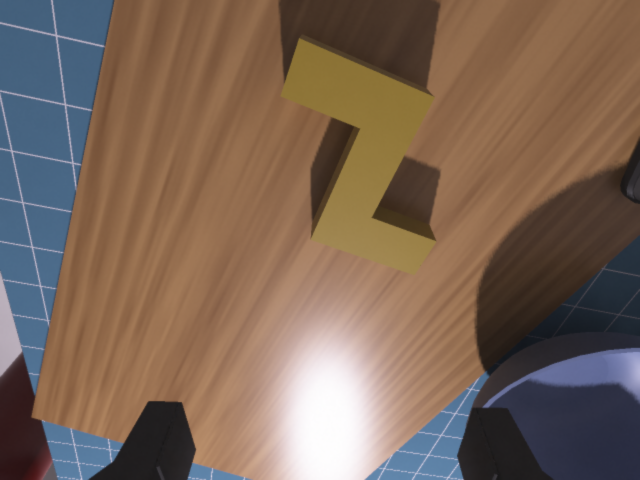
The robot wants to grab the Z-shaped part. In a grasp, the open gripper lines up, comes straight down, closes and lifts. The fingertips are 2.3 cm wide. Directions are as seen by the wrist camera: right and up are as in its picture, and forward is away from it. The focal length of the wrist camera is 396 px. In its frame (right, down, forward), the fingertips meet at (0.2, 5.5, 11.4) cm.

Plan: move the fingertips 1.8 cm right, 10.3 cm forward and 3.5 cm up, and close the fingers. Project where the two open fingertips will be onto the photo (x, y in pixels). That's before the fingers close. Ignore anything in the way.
(283, 274) and (427, 276)

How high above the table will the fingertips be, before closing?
0.7 cm

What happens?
It slips out as the fingers close.

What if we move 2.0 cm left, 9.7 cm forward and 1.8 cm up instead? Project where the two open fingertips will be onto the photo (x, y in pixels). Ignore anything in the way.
(212, 308) and (360, 310)

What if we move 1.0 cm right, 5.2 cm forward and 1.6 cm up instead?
(254, 329) and (442, 332)

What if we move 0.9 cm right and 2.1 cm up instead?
(222, 355) and (496, 359)

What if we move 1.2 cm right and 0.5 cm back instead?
(227, 435) and (515, 441)

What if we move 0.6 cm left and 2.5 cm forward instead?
(197, 393) and (422, 397)

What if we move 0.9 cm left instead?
(157, 426) and (431, 432)
